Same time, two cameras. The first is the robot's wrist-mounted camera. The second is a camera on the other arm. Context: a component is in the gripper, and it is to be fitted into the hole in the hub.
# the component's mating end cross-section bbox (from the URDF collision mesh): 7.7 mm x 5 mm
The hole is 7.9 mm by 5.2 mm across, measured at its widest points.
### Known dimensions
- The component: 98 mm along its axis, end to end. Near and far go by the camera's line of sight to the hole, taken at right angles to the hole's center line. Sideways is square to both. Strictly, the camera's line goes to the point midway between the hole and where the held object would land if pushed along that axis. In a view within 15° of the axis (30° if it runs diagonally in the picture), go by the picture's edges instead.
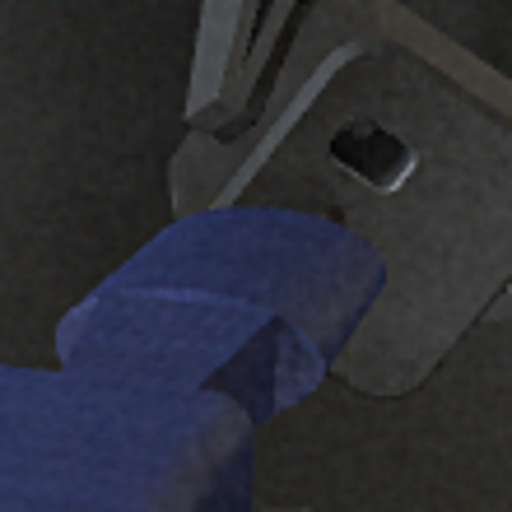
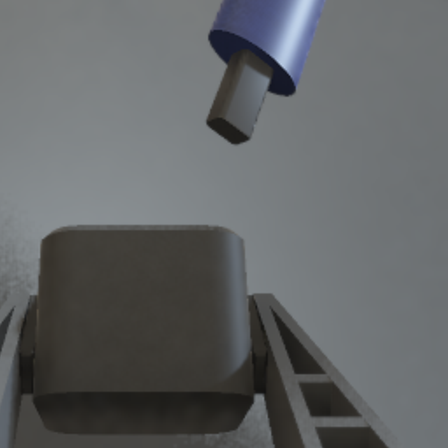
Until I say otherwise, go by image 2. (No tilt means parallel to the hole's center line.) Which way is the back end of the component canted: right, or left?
It's canted right.
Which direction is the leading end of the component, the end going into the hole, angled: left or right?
left
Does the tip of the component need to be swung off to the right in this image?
Yes.
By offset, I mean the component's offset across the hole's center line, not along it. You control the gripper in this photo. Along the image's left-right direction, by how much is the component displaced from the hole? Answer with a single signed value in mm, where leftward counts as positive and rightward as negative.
-8.9 mm
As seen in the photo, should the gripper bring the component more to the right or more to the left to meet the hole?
It should bring it more to the left.
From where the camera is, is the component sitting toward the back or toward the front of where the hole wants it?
back
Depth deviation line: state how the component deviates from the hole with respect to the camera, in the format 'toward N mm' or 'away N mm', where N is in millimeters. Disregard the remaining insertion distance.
away 5.4 mm
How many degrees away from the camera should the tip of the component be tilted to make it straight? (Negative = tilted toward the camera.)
5°
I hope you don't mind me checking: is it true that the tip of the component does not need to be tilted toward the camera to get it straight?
Yes
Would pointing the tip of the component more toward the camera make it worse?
Yes
